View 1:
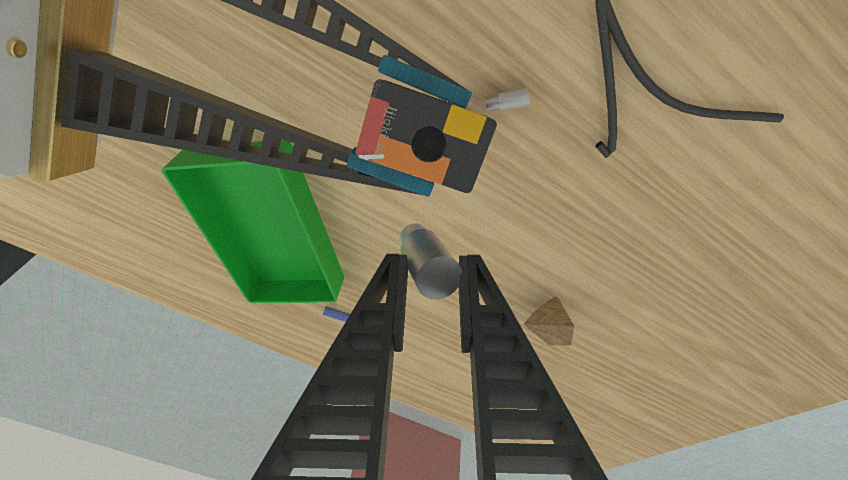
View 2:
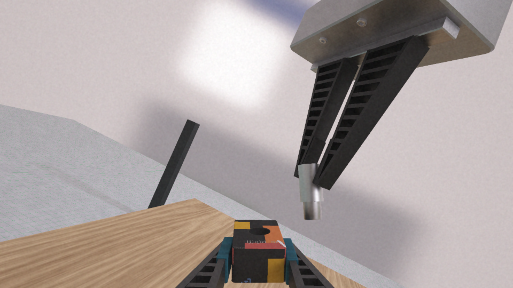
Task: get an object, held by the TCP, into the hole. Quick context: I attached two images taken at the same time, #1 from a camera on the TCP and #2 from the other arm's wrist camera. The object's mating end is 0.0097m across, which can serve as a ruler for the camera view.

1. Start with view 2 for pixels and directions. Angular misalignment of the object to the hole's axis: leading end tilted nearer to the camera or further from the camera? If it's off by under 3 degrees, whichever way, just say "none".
nearer
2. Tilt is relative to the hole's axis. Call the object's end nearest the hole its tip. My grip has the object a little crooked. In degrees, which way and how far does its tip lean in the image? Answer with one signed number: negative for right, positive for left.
-5°
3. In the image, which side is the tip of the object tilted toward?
Right
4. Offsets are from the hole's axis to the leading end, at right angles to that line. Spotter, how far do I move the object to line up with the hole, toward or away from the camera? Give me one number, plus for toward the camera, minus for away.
+9.2 mm
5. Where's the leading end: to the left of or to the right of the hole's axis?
right
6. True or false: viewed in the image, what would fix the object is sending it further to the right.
False
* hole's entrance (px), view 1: (428, 144)
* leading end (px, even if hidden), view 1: (413, 236)
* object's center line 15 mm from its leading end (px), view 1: (425, 255)
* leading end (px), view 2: (313, 219)
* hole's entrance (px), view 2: (259, 230)
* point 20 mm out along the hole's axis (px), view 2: (260, 193)
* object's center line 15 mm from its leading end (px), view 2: (311, 191)
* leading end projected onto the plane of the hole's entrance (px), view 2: (312, 228)
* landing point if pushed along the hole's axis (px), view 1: (414, 232)
